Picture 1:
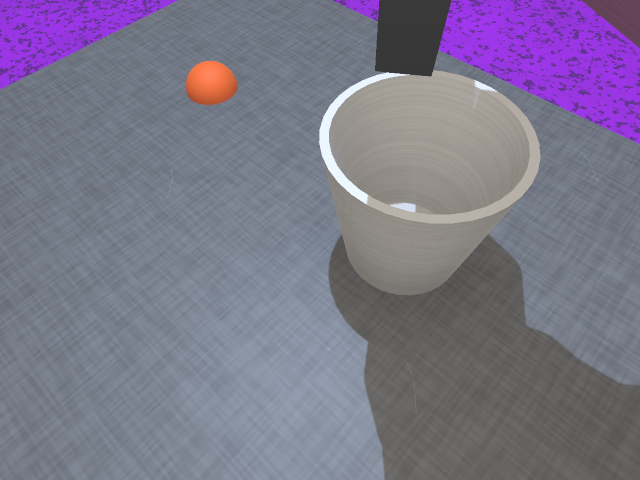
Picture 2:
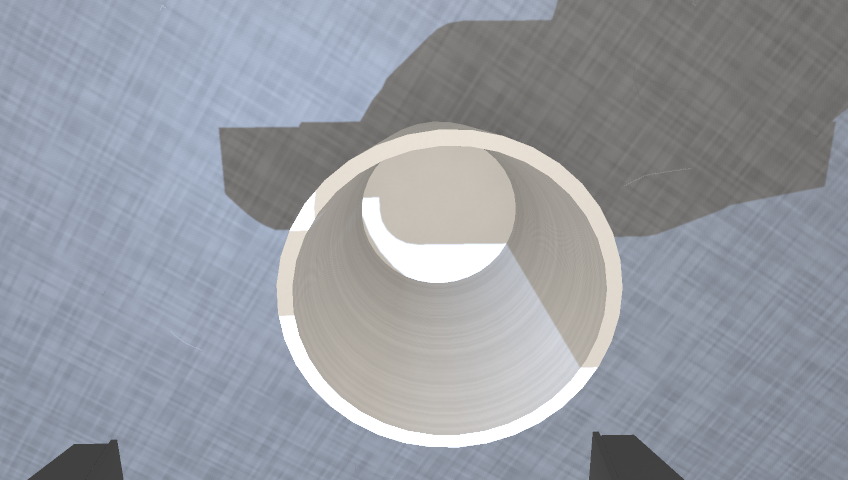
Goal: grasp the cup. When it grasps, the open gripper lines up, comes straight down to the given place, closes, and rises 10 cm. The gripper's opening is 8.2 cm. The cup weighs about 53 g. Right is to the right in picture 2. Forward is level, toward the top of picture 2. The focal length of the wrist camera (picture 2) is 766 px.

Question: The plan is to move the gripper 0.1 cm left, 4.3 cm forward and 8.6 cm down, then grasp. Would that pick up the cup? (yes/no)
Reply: no
